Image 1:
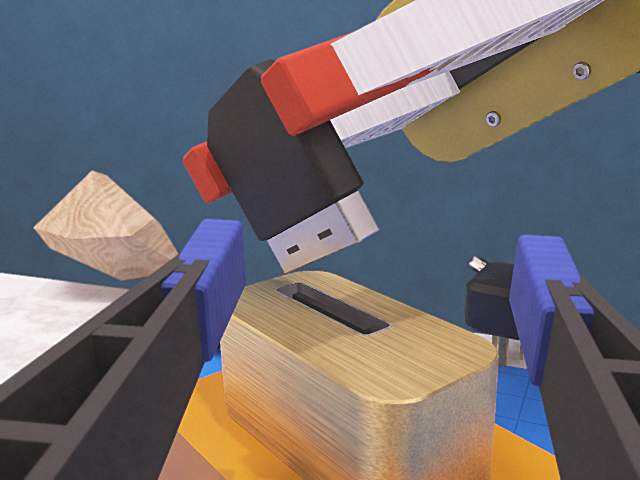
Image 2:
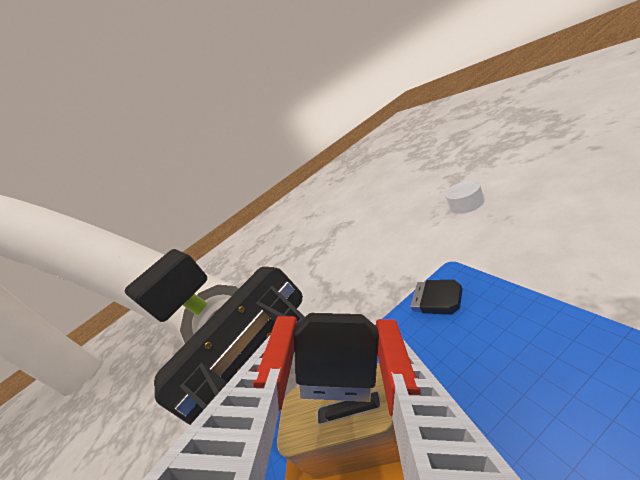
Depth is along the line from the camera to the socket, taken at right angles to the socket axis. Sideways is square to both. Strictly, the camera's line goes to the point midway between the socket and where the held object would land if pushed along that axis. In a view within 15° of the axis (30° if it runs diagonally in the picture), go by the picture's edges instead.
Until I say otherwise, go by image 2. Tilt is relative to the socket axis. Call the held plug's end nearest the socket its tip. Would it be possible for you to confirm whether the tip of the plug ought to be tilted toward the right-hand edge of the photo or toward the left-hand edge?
It ought to be tilted toward the right-hand edge.
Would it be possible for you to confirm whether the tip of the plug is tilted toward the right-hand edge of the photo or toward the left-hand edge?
It is tilted toward the left-hand edge.
